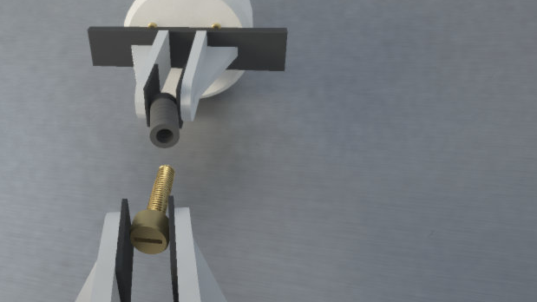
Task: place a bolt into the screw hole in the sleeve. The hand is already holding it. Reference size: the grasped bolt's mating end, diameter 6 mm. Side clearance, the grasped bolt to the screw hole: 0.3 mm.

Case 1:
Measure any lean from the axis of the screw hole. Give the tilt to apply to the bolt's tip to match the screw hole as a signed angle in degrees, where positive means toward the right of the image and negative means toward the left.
-11°

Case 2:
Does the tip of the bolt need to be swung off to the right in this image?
No.

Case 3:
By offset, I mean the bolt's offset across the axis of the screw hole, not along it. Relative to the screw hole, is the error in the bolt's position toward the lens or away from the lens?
Away from the lens

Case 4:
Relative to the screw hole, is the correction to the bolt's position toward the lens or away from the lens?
Toward the lens

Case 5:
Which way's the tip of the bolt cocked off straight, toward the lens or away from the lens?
Away

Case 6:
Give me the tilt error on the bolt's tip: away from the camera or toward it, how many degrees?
Away from the camera, 3°
